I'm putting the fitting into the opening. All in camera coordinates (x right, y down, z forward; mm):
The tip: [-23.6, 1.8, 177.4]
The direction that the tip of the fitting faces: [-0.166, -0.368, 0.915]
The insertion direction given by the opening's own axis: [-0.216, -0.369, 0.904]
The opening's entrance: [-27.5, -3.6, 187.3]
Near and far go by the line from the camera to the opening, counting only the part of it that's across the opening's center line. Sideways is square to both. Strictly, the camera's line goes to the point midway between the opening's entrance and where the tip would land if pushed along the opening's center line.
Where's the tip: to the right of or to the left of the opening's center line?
Right

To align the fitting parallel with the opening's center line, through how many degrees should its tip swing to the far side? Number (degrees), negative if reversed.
-1

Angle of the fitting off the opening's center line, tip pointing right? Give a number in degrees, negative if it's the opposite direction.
3

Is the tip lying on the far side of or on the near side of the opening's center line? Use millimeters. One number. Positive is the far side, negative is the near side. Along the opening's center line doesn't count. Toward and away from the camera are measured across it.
1.4
